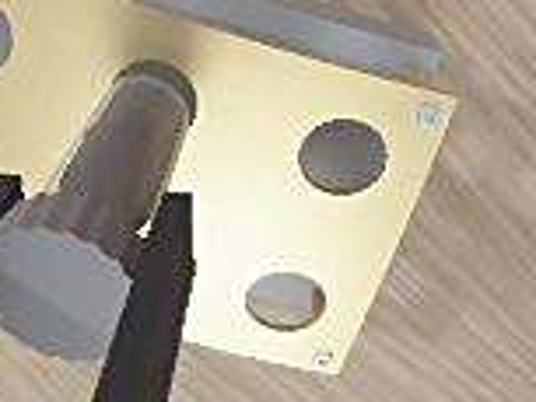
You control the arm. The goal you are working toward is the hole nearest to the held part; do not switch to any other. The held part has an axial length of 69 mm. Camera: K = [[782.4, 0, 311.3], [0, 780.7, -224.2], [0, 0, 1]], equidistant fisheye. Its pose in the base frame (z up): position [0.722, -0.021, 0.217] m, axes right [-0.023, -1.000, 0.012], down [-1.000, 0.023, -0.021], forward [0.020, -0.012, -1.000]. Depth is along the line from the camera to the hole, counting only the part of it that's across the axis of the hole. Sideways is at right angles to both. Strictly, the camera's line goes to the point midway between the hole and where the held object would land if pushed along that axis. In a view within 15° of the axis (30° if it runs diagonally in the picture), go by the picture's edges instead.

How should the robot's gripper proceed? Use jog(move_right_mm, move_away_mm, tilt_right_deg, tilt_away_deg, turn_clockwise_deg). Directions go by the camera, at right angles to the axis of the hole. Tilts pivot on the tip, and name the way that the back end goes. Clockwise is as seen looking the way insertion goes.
jog(0.3, 0.0, 0, 0, 0)
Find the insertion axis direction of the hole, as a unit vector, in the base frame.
[0.00, 0.00, -1.00]
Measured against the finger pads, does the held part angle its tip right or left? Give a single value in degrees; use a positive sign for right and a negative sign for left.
0.0
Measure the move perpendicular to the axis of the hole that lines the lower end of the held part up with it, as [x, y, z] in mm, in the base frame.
[-0.1, -0.2, 0.0]
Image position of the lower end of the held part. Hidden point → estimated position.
(145, 115)
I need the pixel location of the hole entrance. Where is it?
(152, 101)
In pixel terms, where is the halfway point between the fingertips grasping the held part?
(96, 222)
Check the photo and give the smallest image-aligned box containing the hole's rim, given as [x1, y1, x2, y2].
[109, 60, 197, 142]
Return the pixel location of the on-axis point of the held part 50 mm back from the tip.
(88, 231)
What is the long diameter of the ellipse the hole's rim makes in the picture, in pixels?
91 px
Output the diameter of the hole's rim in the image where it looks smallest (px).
79 px
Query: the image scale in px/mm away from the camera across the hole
3.8
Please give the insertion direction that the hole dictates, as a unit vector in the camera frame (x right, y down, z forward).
[-0.01, 0.02, 1.00]
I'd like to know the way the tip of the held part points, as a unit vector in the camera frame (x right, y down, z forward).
[-0.01, 0.01, 1.00]
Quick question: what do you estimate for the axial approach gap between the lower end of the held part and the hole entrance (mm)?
8.3 mm
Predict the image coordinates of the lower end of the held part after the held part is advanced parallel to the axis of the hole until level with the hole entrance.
(151, 101)
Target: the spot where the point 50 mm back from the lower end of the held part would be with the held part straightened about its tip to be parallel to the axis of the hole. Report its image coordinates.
(89, 230)
